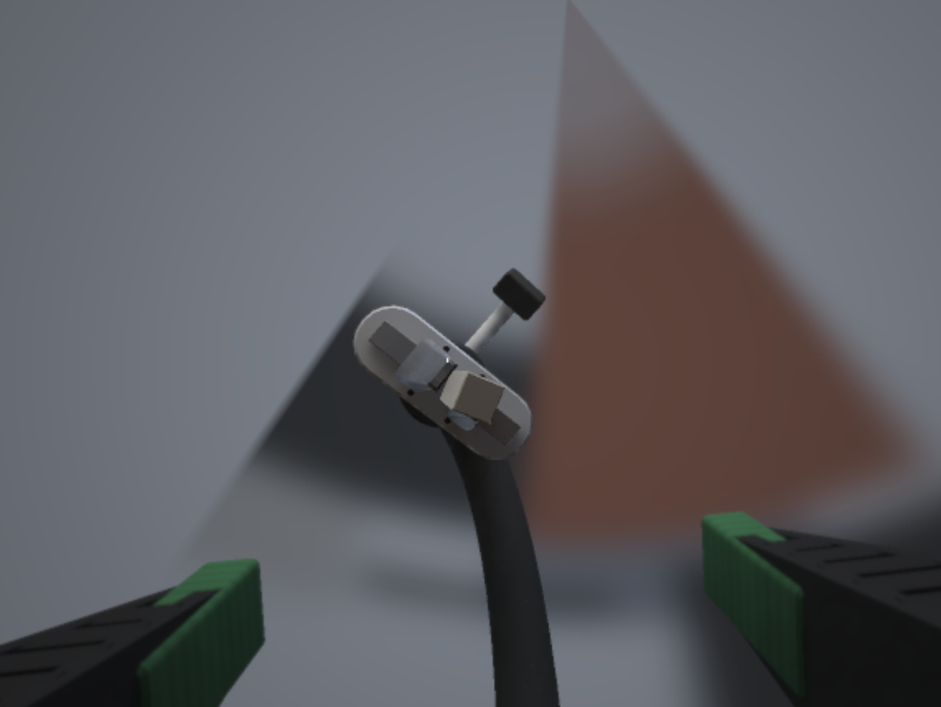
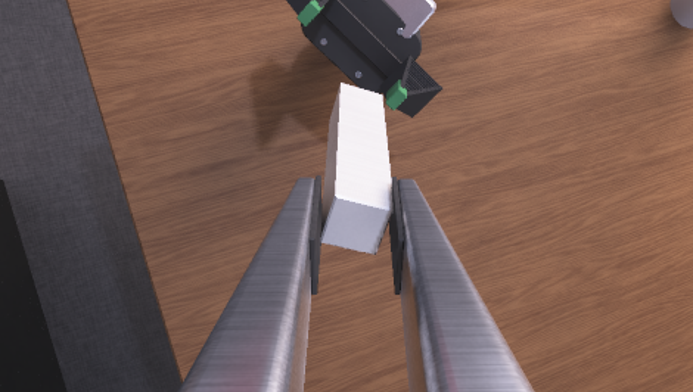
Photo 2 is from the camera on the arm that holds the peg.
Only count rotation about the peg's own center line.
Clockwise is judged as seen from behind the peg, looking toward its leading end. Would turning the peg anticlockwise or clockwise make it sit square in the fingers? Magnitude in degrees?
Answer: 16 degrees anticlockwise
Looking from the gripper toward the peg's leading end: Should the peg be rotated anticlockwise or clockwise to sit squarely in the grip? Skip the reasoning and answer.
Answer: Anticlockwise
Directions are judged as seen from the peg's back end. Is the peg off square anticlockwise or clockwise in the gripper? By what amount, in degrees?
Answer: 16 degrees clockwise
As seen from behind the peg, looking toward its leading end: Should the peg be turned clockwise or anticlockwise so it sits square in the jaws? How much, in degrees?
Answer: 16 degrees anticlockwise
